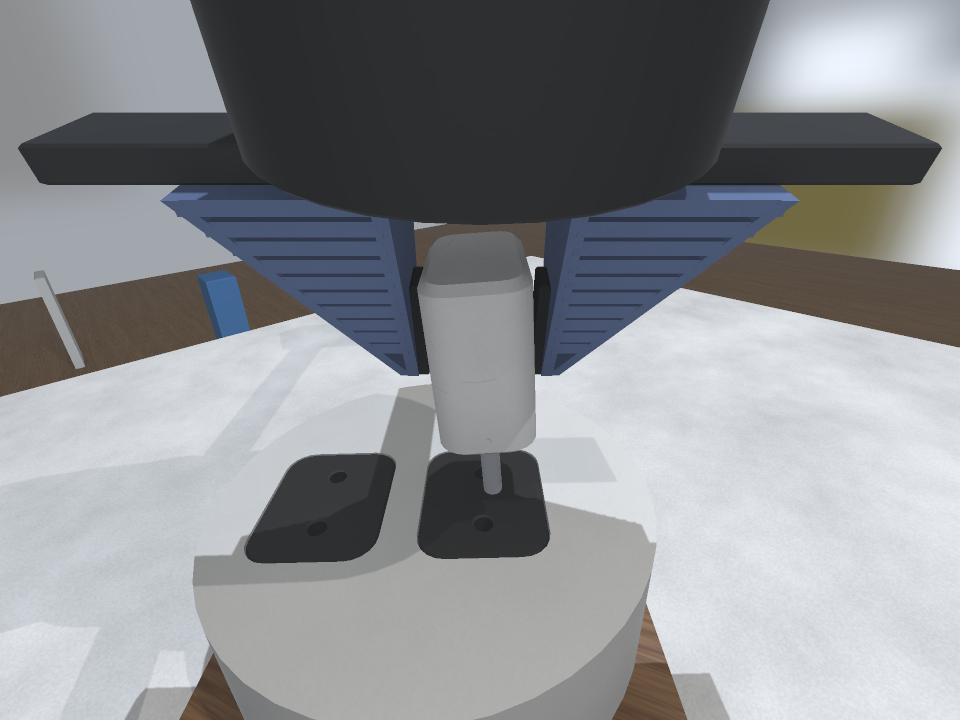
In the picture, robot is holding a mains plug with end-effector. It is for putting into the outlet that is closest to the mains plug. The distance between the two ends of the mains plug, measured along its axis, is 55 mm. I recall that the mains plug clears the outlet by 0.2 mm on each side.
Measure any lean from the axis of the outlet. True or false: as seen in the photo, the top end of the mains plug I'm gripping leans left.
True
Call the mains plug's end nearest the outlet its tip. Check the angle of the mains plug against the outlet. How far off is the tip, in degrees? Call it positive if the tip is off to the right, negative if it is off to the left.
+2.5°
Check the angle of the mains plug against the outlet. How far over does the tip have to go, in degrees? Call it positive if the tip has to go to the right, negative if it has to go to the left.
-2.5°
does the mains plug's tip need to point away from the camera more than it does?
no
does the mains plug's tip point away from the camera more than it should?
yes
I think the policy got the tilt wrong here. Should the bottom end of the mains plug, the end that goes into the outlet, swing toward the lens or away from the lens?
toward
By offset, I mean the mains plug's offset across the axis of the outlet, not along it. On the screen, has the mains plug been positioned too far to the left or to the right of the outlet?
It has been positioned too far to the right.
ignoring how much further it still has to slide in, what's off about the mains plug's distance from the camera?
it's too far
